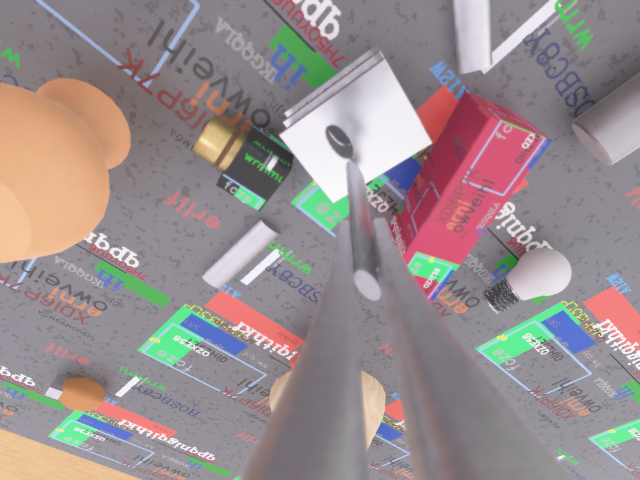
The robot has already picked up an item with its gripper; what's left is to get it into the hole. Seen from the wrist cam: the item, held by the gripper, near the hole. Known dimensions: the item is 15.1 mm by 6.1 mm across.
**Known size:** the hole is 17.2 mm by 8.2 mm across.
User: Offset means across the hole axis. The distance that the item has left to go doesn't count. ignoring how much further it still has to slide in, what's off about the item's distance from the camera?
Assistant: it's too far
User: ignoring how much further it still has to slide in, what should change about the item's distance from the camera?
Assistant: make it closer
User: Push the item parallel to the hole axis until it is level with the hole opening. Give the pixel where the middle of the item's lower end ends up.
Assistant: (353, 163)
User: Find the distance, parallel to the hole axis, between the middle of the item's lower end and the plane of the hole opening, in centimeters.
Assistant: 1.2 cm
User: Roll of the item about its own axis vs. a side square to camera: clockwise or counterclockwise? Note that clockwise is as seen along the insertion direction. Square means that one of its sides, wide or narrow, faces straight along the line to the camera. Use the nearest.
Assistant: counterclockwise
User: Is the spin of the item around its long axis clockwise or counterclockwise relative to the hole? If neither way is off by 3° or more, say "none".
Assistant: clockwise
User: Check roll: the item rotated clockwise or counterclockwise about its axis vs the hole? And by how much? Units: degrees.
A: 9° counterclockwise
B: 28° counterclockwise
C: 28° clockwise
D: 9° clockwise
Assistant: D
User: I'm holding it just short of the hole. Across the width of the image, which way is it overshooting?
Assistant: To the right.
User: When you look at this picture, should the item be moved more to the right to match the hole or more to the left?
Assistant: left
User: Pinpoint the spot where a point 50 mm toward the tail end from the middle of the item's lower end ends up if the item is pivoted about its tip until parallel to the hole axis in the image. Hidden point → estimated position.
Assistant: (364, 248)
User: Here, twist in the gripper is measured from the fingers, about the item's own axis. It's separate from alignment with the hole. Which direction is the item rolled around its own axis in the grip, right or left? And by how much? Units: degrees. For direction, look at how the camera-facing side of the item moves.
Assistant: left, 21°
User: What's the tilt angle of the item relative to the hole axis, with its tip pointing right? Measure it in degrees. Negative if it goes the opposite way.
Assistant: 0
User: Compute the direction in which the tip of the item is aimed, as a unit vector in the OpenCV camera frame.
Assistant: [0.01, -0.67, 0.74]
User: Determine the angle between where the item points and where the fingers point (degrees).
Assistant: 13°
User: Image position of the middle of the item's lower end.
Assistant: (355, 175)
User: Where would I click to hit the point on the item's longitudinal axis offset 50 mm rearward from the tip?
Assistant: (365, 262)
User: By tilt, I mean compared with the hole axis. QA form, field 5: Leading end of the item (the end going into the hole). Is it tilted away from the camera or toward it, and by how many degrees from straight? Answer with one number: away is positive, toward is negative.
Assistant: -7°
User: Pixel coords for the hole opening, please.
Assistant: (340, 143)
